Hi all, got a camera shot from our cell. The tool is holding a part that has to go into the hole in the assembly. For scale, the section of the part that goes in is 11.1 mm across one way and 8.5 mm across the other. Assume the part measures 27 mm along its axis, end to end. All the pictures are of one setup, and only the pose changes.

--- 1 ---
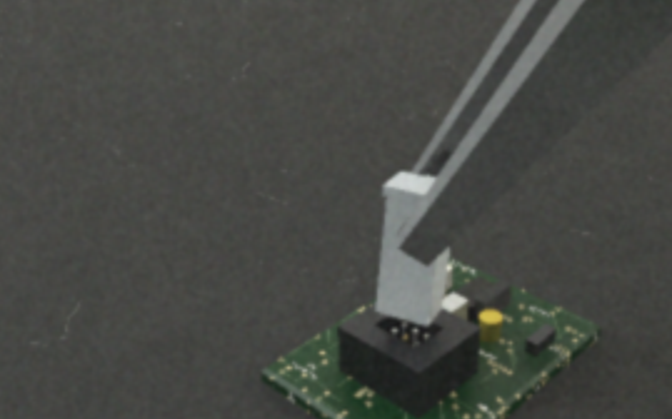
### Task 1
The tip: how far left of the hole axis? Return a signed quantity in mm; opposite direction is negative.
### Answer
0.0
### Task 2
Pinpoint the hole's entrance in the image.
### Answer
[408, 326]
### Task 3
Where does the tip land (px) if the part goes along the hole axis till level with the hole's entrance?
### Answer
[408, 326]
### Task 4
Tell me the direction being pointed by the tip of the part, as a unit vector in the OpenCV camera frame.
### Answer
[-0.08, 0.90, 0.42]

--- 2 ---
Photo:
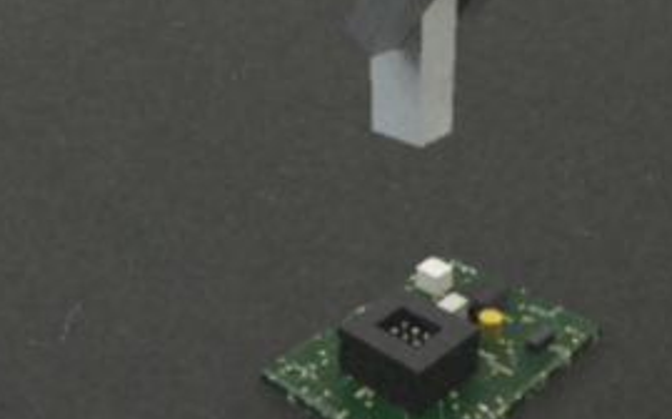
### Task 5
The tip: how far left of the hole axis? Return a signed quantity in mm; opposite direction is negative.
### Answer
0.0
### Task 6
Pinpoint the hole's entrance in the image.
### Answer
[408, 326]
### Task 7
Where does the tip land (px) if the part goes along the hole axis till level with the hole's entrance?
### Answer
[408, 326]
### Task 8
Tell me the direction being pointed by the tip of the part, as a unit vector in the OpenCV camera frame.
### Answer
[0.02, 0.85, 0.53]

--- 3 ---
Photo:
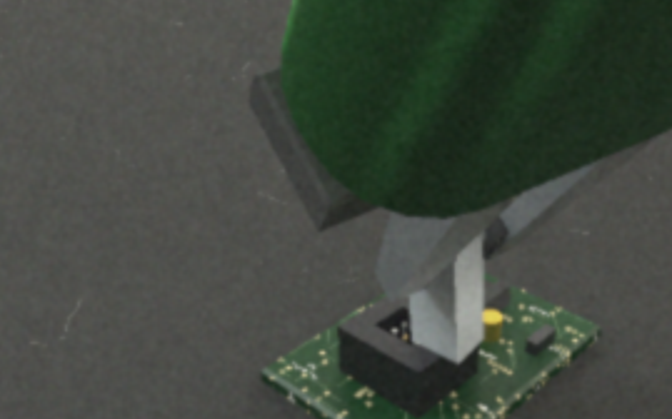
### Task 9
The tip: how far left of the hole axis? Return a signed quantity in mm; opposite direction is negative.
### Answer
-7.8
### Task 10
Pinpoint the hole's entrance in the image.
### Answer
[408, 326]
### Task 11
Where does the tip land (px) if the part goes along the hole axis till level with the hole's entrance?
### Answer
[447, 343]
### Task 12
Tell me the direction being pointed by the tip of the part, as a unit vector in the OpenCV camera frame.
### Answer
[0.09, 0.81, 0.59]

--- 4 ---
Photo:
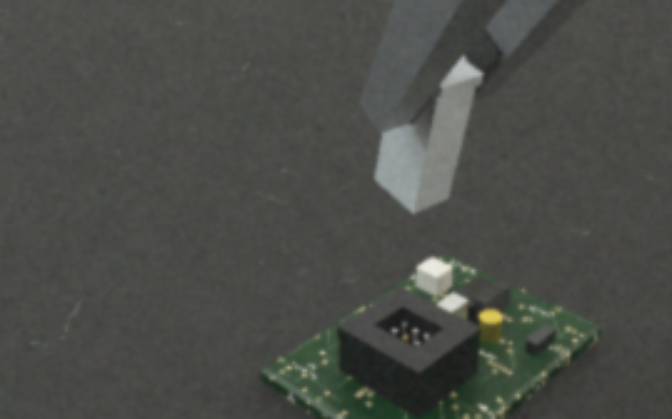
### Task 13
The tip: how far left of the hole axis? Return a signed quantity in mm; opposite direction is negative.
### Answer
-0.1
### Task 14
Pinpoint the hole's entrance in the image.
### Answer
[408, 326]
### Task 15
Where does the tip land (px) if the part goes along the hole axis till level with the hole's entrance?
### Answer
[409, 326]
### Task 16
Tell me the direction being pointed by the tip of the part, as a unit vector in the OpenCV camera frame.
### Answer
[-0.13, 0.73, 0.67]

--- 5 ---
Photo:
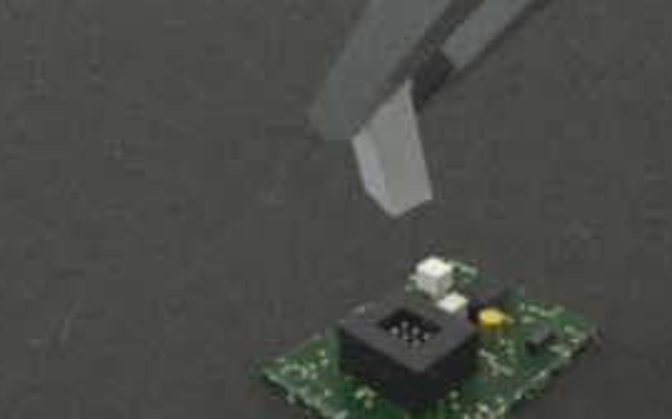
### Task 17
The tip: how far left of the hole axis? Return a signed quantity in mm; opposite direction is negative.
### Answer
+2.3
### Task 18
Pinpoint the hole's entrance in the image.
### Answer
[408, 326]
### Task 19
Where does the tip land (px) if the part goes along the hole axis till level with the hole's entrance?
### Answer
[397, 310]
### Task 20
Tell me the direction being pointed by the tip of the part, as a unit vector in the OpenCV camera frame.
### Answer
[0.21, 0.72, 0.66]

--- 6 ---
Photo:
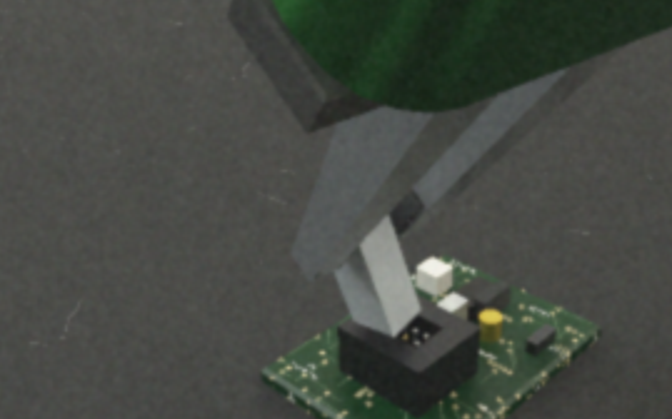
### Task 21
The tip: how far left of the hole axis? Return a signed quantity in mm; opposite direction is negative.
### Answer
+4.3
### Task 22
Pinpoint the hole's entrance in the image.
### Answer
[408, 326]
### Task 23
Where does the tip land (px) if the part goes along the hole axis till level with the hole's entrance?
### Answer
[387, 327]
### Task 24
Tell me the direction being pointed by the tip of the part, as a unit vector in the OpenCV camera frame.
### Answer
[0.29, 0.78, 0.56]

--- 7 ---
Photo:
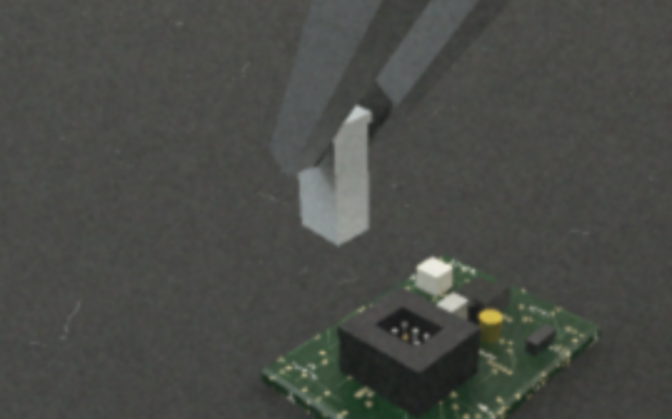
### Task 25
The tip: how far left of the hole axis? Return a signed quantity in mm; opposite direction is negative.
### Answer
+14.8
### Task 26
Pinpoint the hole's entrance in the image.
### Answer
[408, 326]
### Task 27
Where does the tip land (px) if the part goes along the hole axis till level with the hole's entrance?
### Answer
[337, 288]
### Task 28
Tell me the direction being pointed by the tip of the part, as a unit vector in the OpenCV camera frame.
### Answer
[0.02, 0.81, 0.58]
